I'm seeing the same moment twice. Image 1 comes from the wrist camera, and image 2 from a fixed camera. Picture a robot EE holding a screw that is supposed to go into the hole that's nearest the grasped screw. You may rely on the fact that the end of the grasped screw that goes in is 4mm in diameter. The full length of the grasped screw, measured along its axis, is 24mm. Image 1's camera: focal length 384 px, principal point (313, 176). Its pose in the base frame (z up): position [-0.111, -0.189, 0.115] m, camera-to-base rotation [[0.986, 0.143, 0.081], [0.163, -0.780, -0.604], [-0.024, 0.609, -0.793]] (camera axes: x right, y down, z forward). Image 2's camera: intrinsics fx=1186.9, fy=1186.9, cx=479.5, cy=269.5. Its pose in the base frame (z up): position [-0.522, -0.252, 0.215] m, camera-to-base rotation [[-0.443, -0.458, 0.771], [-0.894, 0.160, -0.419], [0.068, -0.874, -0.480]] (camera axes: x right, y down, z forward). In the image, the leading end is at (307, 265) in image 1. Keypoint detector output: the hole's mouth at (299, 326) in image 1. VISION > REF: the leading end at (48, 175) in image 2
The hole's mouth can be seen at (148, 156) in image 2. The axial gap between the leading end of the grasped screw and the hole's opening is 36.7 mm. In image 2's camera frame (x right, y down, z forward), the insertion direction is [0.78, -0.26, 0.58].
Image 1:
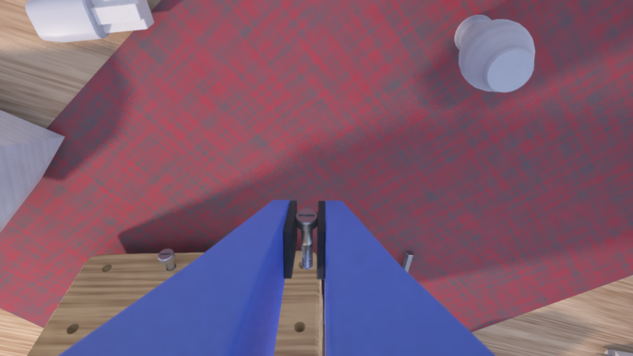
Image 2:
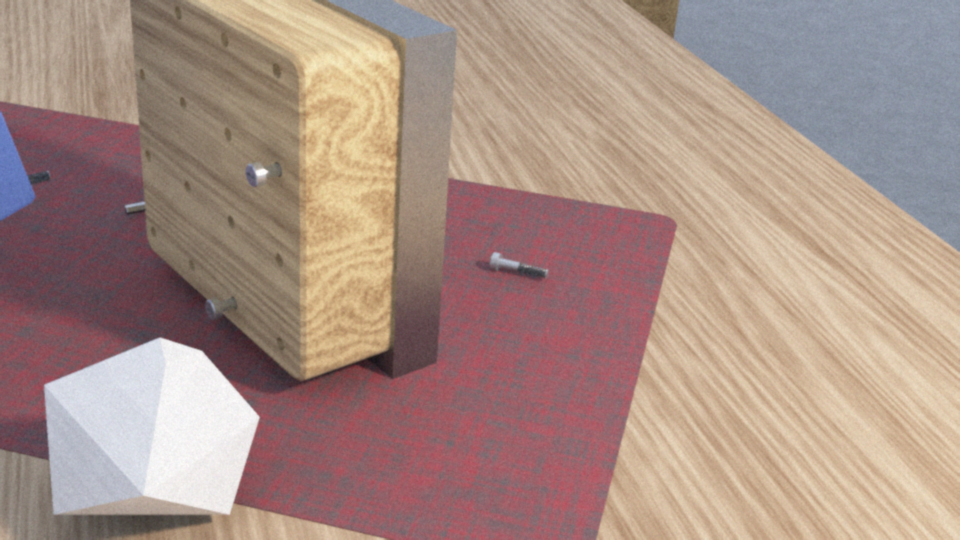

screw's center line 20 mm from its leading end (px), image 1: (306, 225)
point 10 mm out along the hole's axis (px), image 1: (297, 313)
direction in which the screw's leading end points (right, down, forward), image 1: [0.00, 0.80, 0.60]
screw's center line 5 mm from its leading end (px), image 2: (35, 178)
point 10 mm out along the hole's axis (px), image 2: (123, 161)
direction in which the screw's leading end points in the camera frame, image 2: [0.81, -0.25, 0.53]
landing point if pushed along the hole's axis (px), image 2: (142, 155)
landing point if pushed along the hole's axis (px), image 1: (313, 322)

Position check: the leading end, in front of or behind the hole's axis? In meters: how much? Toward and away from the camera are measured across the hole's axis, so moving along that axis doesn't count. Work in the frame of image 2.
behind, 0.006 m

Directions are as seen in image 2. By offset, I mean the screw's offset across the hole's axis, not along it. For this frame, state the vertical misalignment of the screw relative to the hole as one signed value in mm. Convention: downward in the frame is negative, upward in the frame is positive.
+1 mm

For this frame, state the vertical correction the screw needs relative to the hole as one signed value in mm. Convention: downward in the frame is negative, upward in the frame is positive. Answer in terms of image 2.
-1 mm

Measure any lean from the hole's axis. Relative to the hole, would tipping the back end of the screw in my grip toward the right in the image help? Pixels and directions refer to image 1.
No

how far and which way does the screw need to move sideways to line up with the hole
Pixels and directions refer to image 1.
6 mm left

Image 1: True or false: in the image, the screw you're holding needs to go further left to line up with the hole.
True
